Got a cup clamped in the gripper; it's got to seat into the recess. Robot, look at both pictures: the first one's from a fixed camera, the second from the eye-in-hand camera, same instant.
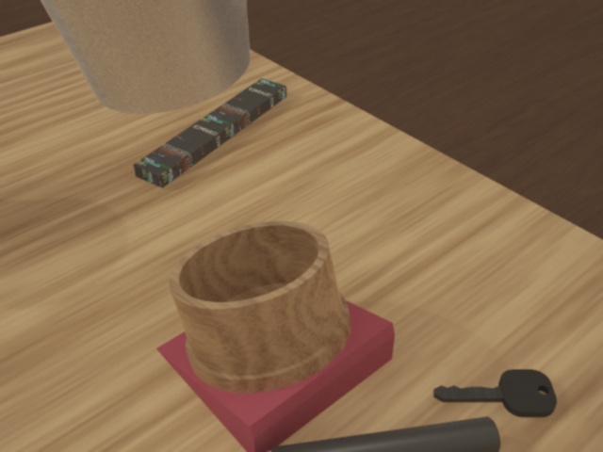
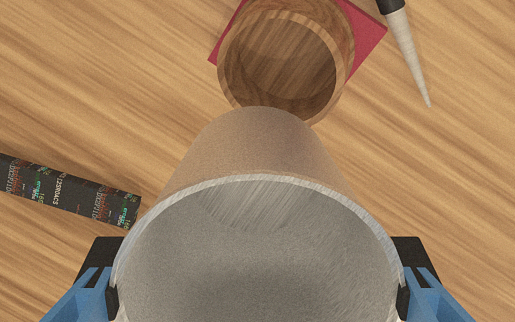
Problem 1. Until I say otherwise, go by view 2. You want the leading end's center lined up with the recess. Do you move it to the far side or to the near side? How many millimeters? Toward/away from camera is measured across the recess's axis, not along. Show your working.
View 2: leading end at (257, 172), recess at (279, 74)
View 1: leading end at (172, 69), recess at (248, 260)
Let g be the gap along the axis, d the offset away from view 2's camera, and s the offset to the right in view 2
s ≈ 7.5 mm
In view 2 it looks 33.6 mm out along the axis: 0.45 g + 0.89 d - 0.03 s = 33.6
In view 1 it looks 63.0 mm out along the axis: 0.88 g + 0.37 d - 0.29 s = 63.0
Solving: g = 73.8 mm, d = 0.7 mm
Answer: near side, 0.7 mm

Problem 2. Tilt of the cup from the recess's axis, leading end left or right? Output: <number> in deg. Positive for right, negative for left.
-9

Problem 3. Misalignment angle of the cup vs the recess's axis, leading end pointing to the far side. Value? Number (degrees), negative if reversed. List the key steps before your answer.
Leading end at (257, 172)
50 mm back along its center line: (257, 258)
If it were straight, that would be at (216, 276)
The difference has a component of 27.5 px to the near side
At about 2.6 px/mm, that's 27.5 / 2.6 = 10.6 mm
Its back end leans asin(10.6 / 50) = 12° that way, so its leading end points to the far side
Answer: 12
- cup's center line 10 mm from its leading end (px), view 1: (163, 39)
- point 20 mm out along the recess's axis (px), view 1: (234, 212)
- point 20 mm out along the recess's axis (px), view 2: (270, 93)
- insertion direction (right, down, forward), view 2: [0.22, -0.54, 0.81]
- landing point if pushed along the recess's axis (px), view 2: (293, 82)
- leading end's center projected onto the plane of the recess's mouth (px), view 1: (232, 270)
